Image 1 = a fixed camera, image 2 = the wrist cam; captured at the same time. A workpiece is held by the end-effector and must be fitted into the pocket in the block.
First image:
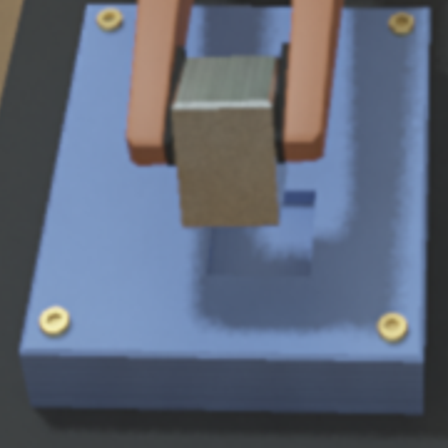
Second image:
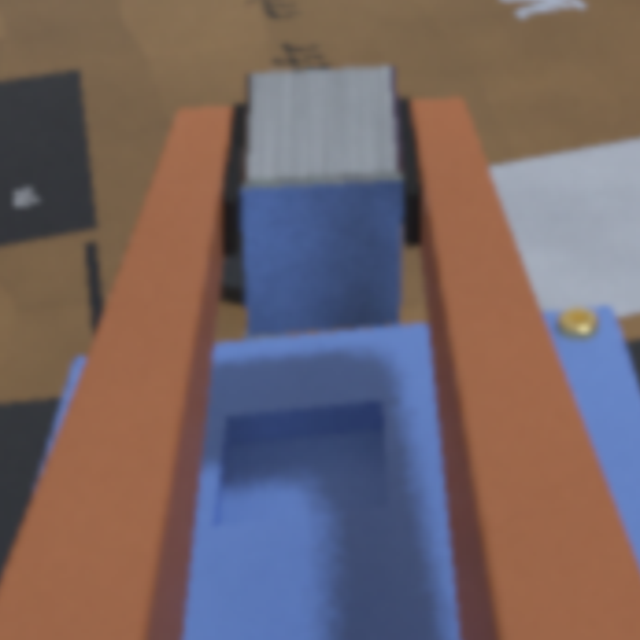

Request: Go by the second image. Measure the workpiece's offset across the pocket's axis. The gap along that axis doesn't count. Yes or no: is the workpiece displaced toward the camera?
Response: No
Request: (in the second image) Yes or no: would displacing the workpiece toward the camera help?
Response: Yes
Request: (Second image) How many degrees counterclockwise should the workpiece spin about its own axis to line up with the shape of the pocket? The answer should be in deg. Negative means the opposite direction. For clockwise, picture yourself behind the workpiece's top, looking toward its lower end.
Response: -1
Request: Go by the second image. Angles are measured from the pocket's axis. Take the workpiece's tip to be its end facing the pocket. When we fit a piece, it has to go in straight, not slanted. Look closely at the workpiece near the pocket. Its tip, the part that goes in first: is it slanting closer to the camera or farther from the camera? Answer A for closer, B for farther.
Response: B
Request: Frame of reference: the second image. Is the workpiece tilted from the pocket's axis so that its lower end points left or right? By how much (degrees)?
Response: 1° left
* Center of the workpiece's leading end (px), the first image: [235, 202]
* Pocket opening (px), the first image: [262, 232]
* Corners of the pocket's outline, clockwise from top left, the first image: [216, 189], [316, 190], [310, 276], [206, 275]
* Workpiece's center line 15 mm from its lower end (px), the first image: [230, 126]
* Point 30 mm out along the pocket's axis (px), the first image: [253, 128]
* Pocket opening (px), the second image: [303, 459]
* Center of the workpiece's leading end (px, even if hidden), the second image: [323, 272]
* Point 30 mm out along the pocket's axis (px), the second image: [289, 211]
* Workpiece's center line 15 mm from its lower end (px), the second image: [322, 180]
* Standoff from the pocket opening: 18 mm
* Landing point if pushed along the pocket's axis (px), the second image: [331, 417]
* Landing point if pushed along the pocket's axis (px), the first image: [241, 264]
